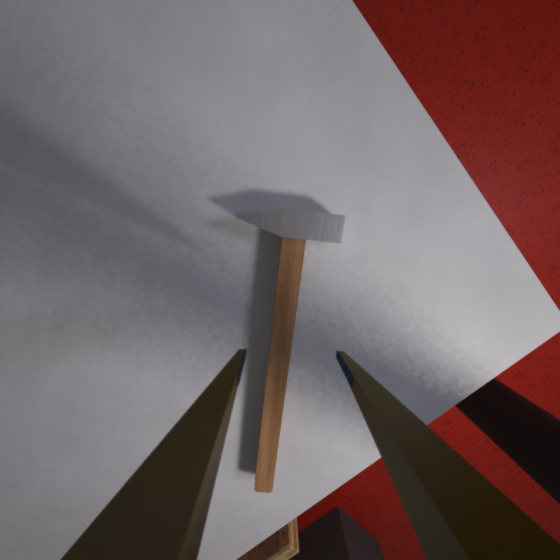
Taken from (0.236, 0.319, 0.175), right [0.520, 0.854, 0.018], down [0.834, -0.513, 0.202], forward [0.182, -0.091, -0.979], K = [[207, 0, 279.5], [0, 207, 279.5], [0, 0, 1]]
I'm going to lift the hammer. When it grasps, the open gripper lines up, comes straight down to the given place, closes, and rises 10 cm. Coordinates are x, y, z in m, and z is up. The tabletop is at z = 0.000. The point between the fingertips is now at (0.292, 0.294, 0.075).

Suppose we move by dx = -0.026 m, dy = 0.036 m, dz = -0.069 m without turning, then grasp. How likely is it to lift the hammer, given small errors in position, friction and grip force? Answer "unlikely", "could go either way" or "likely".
could go either way

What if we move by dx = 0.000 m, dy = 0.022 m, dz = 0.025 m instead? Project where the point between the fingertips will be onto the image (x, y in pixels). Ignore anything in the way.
(341, 361)

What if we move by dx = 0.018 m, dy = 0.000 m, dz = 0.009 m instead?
(311, 390)

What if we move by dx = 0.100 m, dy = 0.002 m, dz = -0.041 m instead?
(352, 419)

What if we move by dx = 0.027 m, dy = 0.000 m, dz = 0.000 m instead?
(316, 390)

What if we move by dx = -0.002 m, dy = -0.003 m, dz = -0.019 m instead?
(283, 336)

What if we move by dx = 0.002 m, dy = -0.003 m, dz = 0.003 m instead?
(288, 360)

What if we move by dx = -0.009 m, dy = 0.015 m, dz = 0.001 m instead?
(307, 326)
